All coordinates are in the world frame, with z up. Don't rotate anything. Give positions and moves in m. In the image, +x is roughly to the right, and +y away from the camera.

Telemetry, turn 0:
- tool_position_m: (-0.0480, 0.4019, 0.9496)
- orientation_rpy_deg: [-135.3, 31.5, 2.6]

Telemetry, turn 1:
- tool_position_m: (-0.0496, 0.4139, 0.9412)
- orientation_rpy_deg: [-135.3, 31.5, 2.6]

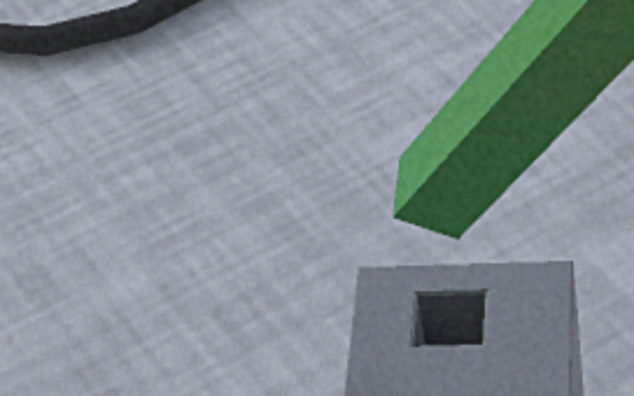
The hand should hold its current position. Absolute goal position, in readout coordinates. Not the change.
(-0.0496, 0.4139, 0.9412)
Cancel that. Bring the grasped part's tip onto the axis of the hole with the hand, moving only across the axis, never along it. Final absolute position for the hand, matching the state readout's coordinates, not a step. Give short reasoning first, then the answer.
Now at (-0.0496, 0.4139, 0.9412)
Move by (0.0004, 0.0010, 0.0000)
x: -0.0496 + 0.0004 = -0.0492
y: 0.4139 + 0.0010 = 0.4149
z: 0.9412 + 0.0000 = 0.9412
Answer: (-0.0492, 0.4149, 0.9412)
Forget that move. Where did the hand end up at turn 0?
(-0.0480, 0.4019, 0.9496)
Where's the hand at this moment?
(-0.0496, 0.4139, 0.9412)
